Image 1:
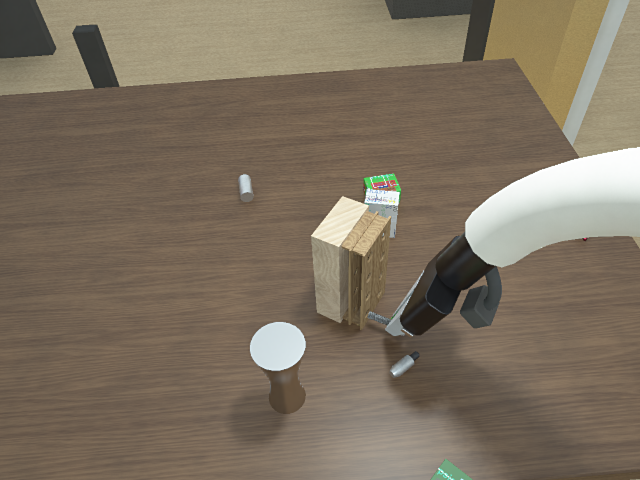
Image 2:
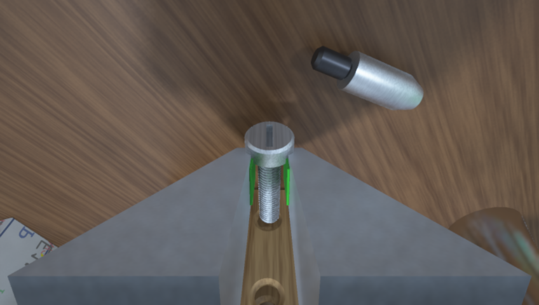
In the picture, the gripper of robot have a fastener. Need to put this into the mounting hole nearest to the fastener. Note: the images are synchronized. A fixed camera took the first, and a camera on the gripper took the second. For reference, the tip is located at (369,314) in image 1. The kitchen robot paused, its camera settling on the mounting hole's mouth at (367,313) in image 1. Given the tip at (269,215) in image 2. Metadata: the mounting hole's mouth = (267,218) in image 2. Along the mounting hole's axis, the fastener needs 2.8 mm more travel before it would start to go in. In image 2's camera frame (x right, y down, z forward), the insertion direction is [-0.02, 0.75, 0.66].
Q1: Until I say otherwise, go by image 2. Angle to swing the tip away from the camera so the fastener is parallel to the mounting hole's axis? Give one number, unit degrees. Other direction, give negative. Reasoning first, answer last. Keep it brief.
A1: If it were straight, the fastener would be seen about 37° from end-on
It's seen about 35° from end-on
Its back end leans 37 - 35 = 2° towards the camera, so its tip points away from the camera
So: -2
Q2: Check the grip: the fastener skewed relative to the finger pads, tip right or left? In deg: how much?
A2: 0 degrees
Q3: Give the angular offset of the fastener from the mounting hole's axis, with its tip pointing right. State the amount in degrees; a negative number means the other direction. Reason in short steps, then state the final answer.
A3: Tip at (269,215)
50 mm back along its center line: (269,139)
If it were straight, that would be at (272,136)
The difference has a component of 2.9 px left
At about 2.6 px/mm, that's 2.9 / 2.6 = 1.1 mm
Its back end leans asin(1.1 / 50) = 1° that way, so its tip points right
So: 1
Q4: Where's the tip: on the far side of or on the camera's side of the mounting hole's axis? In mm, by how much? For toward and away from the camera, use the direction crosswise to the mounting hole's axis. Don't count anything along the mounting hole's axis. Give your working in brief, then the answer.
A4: Image 2: tip at (269,215), mounting hole at (267,218)
Image 1: tip at (369,314), mounting hole at (367,313)
Let g be the gap along the axis, d the offset away from image 2's camera, and s the offset to the right in image 2
s ≈ 0.8 mm
In image 2 it looks 1.9 mm out along the axis: 0.59 g + 0.81 d = 1.9
In image 1 it looks 2.7 mm out along the axis: 0.97 g + 0.19 d - 0.13 s = 2.7
Solving: g = 2.8 mm, d = 0.3 mm
So: far side, 0.3 mm
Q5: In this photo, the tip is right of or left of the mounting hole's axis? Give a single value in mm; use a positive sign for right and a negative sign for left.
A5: 0.8
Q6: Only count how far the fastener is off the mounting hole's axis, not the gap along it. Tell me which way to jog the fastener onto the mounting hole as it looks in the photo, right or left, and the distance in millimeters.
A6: Left, 0.8 millimeters
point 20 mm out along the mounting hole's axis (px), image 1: (381,319)
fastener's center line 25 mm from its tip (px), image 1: (386,321)
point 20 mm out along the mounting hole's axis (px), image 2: (268,192)
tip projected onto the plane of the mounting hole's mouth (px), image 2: (269,218)
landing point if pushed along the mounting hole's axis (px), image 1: (367,313)
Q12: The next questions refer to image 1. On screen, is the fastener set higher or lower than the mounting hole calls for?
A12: lower
